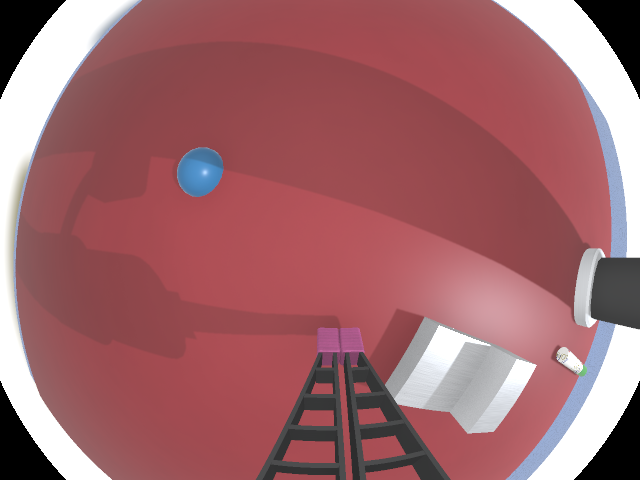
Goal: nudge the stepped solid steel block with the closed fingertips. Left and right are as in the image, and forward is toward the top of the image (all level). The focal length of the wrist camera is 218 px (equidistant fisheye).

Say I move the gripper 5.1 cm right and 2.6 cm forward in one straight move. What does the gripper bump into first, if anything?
Nothing

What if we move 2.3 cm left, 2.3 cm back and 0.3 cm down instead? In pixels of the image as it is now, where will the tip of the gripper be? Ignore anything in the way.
(294, 370)
